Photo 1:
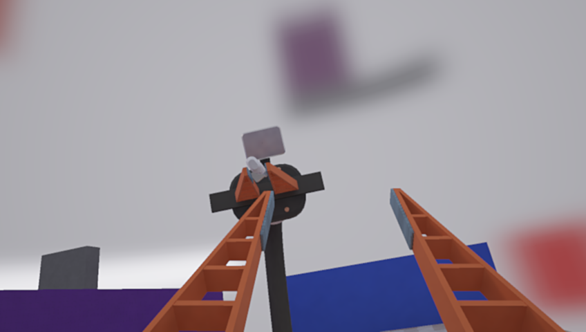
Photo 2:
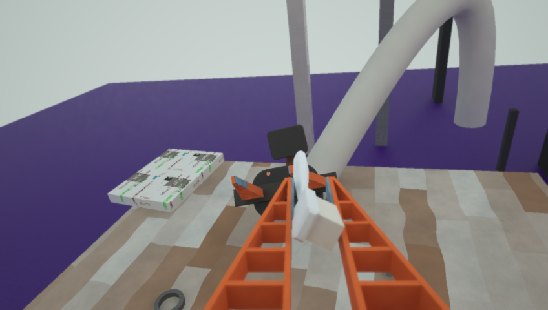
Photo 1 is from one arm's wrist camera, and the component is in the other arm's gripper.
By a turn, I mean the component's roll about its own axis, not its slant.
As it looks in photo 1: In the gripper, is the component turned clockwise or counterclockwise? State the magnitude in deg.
Counterclockwise, 28 deg
